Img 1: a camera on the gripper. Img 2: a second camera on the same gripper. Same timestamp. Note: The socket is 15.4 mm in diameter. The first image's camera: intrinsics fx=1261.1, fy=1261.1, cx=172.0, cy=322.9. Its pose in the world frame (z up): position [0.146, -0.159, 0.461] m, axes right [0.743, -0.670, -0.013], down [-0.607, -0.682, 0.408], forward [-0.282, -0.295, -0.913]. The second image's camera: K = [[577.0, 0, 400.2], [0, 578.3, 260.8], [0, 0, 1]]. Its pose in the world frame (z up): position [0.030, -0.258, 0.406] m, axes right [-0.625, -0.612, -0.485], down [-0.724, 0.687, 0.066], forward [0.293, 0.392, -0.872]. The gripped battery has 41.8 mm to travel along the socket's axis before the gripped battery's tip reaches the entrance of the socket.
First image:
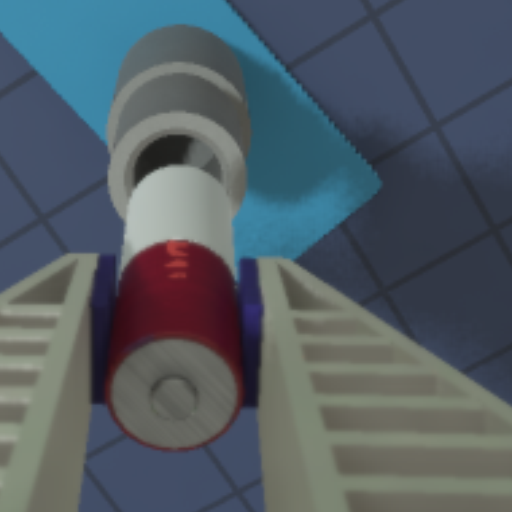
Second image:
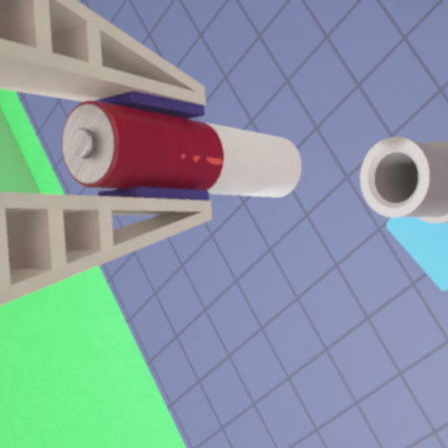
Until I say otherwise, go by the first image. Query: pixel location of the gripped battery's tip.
[179, 213]

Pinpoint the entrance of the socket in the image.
[177, 180]

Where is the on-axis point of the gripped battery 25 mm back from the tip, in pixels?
[177, 290]

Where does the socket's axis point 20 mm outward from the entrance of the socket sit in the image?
[176, 219]

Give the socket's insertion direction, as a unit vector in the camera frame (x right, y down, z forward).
[0.01, -0.41, 0.91]

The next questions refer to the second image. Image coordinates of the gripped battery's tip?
[278, 167]

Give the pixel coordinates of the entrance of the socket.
[393, 177]

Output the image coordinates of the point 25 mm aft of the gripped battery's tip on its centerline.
[200, 157]

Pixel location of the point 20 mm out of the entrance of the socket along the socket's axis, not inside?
[356, 172]

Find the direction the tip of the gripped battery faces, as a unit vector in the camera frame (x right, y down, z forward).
[0.44, -0.07, 0.89]

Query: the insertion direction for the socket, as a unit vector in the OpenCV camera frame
[0.48, -0.07, 0.87]

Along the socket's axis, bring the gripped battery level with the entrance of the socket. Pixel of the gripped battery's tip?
[369, 177]

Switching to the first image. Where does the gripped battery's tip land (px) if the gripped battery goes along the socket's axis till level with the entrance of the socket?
[181, 132]

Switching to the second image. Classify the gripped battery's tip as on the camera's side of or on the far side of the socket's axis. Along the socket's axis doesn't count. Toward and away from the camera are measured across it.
far side

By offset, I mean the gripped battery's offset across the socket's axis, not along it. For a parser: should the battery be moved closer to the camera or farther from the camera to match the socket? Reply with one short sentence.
It should be moved closer to the camera.

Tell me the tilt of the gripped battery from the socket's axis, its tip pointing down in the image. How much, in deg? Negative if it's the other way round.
0

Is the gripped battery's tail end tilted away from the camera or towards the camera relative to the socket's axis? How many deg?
3 degrees towards

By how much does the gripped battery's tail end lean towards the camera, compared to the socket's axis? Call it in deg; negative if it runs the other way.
3
